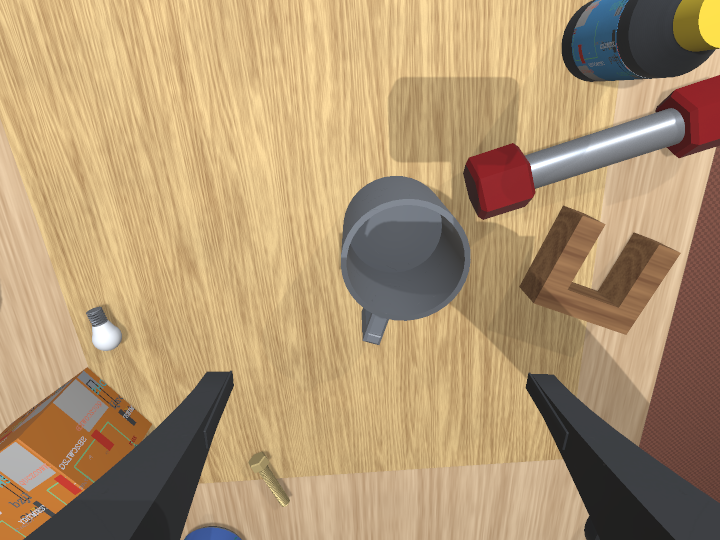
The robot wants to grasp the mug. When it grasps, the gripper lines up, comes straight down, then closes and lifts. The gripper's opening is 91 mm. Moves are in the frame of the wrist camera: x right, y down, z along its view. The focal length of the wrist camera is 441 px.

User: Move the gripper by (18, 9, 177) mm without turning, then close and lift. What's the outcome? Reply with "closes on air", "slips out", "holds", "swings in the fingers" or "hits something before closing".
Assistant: holds
